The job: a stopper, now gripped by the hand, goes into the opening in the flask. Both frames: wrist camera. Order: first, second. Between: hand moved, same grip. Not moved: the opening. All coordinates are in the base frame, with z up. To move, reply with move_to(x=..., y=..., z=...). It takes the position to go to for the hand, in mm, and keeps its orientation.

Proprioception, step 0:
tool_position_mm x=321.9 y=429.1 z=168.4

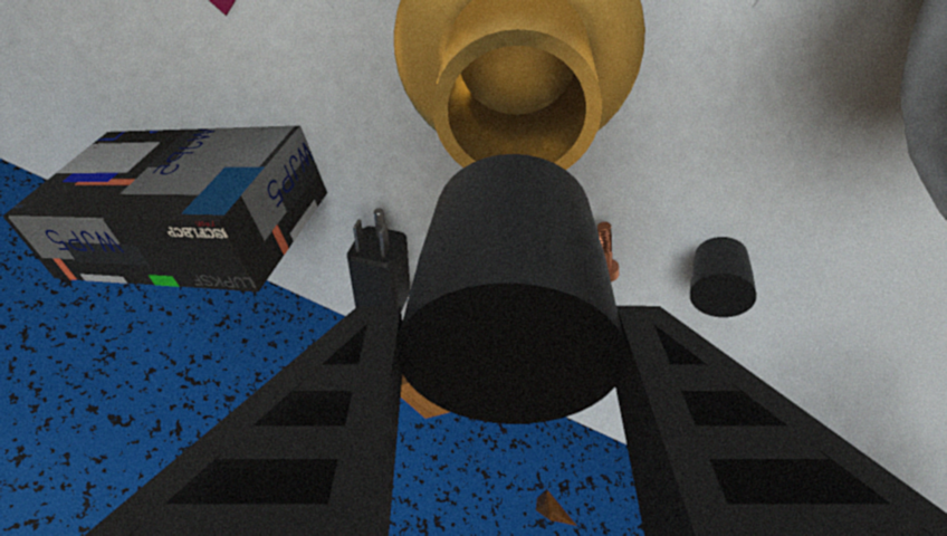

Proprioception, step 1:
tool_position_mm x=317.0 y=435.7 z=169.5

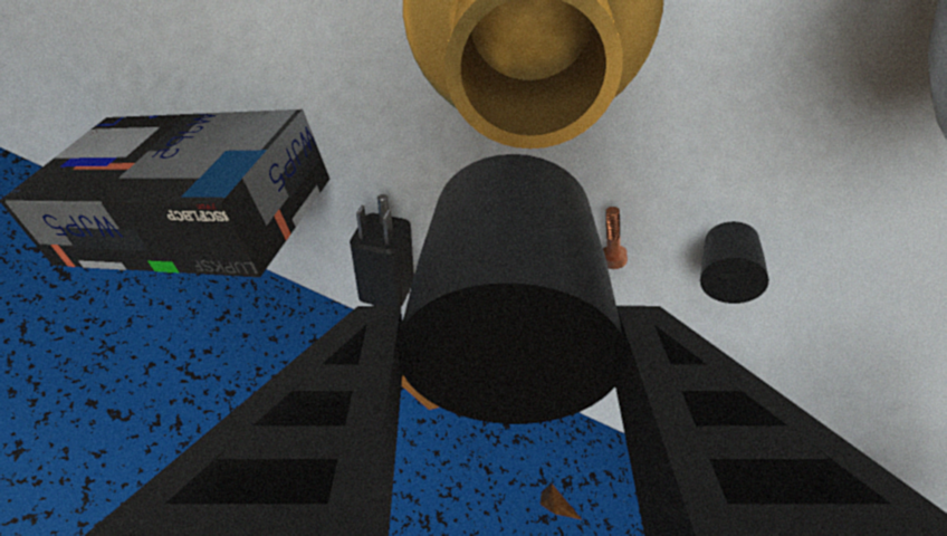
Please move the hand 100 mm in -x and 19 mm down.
move_to(x=217.0, y=435.7, z=150.5)
